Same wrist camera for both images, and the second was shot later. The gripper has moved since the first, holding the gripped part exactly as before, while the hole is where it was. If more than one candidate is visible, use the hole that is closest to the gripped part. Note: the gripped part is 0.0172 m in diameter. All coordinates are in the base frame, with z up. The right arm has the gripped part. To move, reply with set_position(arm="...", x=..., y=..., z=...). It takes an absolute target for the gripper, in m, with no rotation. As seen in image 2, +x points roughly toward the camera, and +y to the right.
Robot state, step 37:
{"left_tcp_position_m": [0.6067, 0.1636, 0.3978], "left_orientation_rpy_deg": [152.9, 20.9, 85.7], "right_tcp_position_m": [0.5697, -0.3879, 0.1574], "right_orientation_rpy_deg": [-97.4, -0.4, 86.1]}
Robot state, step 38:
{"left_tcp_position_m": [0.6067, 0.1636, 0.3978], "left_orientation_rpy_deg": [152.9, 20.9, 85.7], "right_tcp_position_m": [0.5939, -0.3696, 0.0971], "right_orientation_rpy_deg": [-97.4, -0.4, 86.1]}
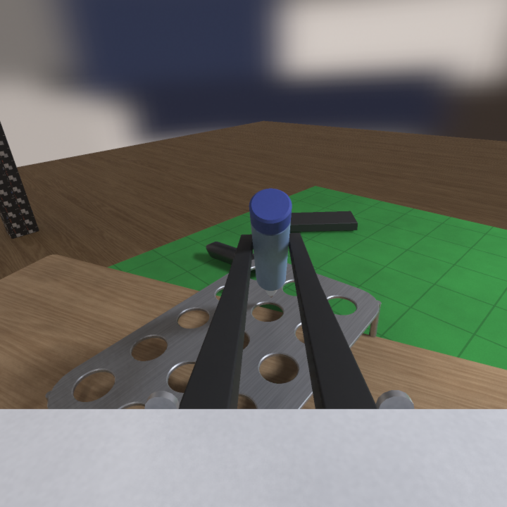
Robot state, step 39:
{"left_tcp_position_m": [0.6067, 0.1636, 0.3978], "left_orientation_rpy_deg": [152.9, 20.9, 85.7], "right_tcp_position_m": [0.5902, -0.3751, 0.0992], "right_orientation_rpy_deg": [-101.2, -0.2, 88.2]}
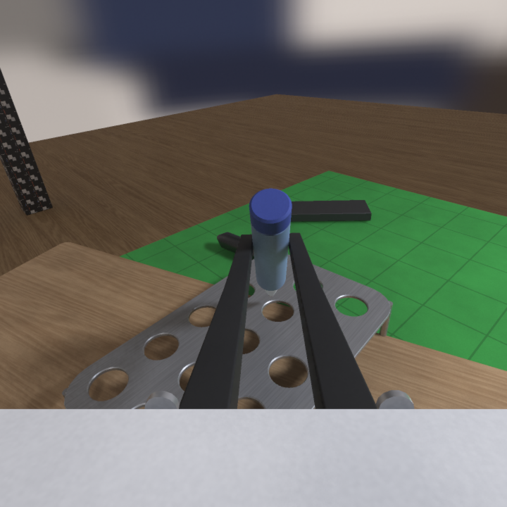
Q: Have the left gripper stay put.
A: set_position(arm="left", x=0.6067, y=0.1636, z=0.3978)
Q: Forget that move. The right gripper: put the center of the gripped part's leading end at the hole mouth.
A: set_position(arm="right", x=0.5956, y=-0.3711, z=0.0919)
